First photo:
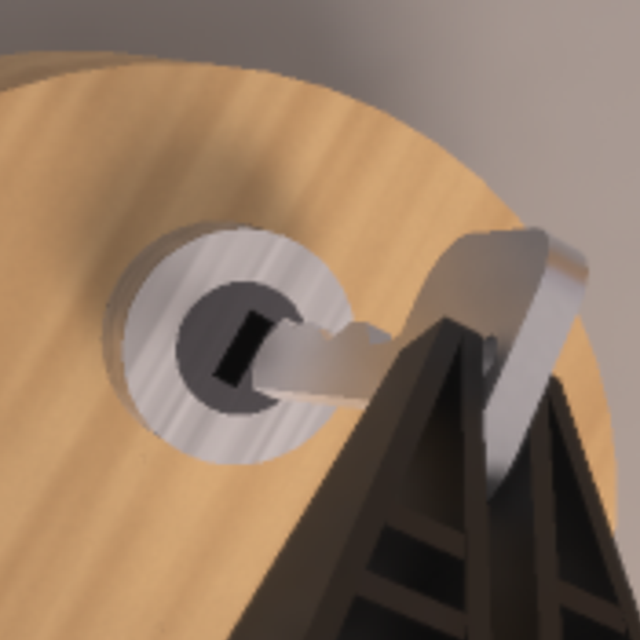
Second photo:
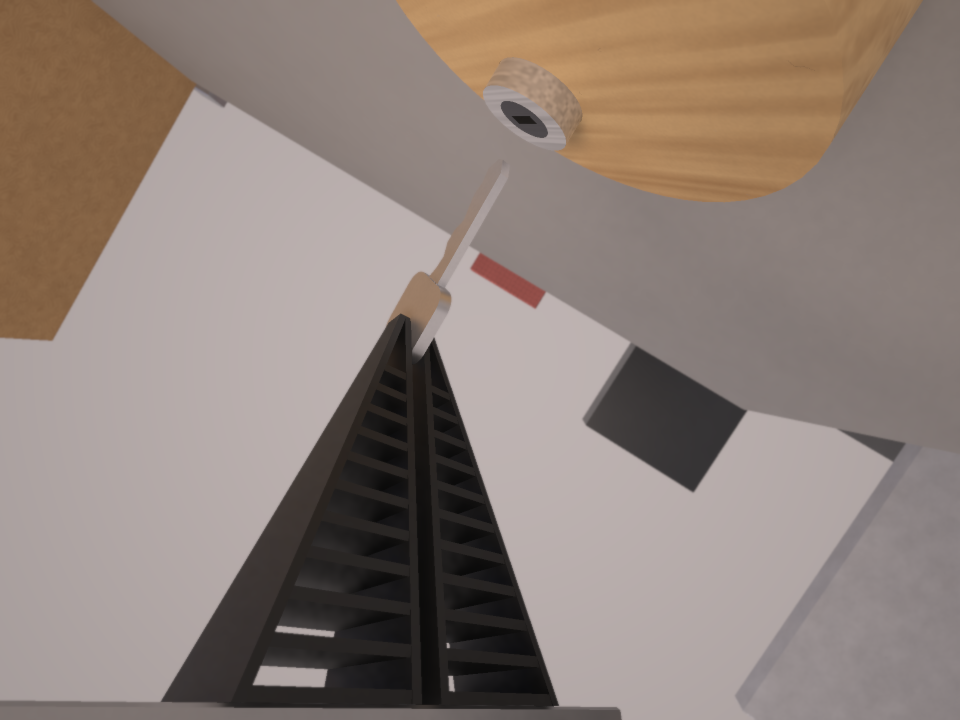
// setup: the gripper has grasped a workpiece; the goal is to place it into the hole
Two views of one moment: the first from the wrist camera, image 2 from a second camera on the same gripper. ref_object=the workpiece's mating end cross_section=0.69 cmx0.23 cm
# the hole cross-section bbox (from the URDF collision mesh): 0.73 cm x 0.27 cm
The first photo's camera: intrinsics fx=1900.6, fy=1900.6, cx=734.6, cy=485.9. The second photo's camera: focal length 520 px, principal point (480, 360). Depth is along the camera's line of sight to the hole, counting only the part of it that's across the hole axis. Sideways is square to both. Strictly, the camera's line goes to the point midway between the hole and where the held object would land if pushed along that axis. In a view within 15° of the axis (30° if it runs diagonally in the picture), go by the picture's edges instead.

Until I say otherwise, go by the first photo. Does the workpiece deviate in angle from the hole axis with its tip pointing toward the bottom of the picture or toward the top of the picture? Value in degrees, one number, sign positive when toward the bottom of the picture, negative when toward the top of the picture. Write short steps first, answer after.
Tip at (269, 357)
50 mm back along its center line: (505, 372)
If it were straight, that would be at (520, 477)
The difference has a component of 87.5 px toward the top of the picture
At about 14.58 px/mm, that's 87.5 / 14.58 = 6.0 mm
Its tail end leans asin(6.0 / 50) = 7° that way, so its tip points toward the bottom of the picture
Answer: 7

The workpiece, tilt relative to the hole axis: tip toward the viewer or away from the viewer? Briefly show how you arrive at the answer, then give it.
Tip at (269, 357)
50 mm back along its center line: (505, 372)
If it were straight, that would be at (520, 477)
The difference has a component of 55.5 px toward the viewer
At about 12.83 px/mm, that's 55.5 / 12.83 = 4.3 mm
Its tail end leans asin(4.3 / 50) = 5° that way, so its tip points away from the viewer
Answer: away

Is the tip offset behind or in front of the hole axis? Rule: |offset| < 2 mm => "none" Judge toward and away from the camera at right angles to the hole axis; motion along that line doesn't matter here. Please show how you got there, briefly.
The first photo: tip at (269, 357), hole at (243, 348)
The second photo: tip at (504, 161), hole at (524, 119)
Let g be the gap along the axis, d the offset away from the first photo's camera, and s the offset downward in the first photo
s ≈ -0.3 mm
In the first photo it looks 2.4 mm out along the axis: 0.36 g + 0.93 d = 2.4
In the second photo it looks 10.0 mm out along the axis: 0.94 g - 0.15 d - 0.31 s = 10.0
Solving: g = 10.3 mm, d = -1.4 mm
Answer: none

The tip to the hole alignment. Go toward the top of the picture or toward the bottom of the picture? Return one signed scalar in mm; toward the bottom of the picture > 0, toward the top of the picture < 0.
0.3

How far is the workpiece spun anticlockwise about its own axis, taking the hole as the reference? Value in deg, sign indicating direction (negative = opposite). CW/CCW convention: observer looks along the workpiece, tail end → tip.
3
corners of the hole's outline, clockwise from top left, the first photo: (250, 308), (274, 322), (235, 388), (211, 375)
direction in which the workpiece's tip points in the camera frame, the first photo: [-0.53, -0.08, 0.85]
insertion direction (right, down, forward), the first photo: [-0.54, -0.22, 0.81]
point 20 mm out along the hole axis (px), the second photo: (479, 194)
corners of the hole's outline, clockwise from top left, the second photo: (511, 116), (529, 115), (537, 123), (519, 123)
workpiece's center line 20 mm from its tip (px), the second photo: (461, 236)
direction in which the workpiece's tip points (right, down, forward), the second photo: [0.51, -0.84, -0.20]
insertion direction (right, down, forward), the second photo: [0.52, -0.85, -0.06]
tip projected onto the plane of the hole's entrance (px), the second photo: (527, 123)
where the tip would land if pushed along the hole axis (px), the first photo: (231, 339)

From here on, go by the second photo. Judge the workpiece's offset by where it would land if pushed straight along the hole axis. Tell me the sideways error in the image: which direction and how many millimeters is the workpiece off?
Right, 1.1 mm

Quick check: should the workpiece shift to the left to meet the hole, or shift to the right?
It should shift to the left.
